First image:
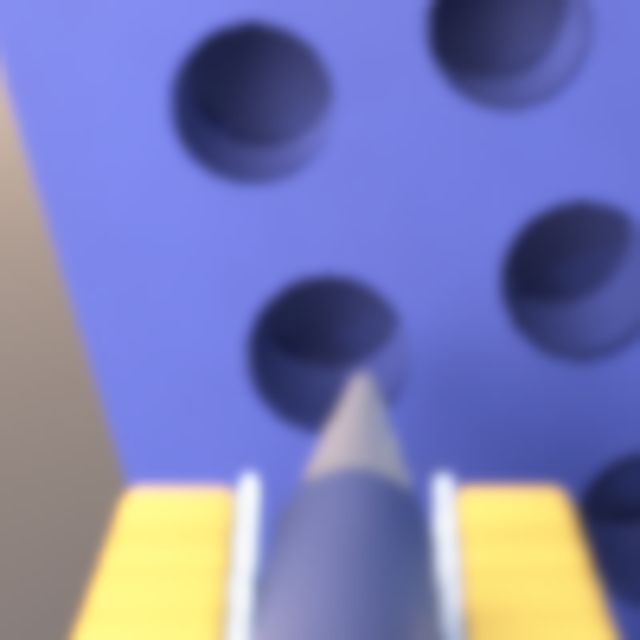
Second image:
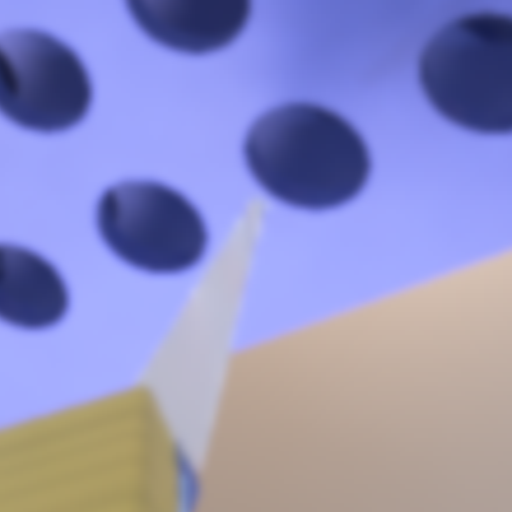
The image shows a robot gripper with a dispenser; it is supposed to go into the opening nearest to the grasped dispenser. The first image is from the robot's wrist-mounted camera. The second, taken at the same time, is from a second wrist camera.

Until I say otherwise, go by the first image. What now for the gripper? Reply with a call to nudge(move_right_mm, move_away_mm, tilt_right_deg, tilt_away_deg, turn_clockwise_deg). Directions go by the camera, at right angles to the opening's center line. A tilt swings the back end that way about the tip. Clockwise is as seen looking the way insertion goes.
nudge(-3.4, 1.6, 1, 2, 0)
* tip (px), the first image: [364, 384]
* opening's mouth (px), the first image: [327, 355]
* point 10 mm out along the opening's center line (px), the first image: [326, 386]
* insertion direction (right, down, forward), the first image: [0.00, -0.07, 1.00]
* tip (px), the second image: [258, 203]
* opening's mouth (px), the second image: [306, 158]
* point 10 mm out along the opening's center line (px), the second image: [288, 205]
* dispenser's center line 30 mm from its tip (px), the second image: [177, 392]
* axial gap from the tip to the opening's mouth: 14.2 mm
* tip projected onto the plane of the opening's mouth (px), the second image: [285, 136]
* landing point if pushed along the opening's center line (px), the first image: [363, 339]
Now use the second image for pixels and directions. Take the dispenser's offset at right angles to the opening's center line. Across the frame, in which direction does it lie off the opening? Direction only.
left
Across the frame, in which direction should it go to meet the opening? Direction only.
right
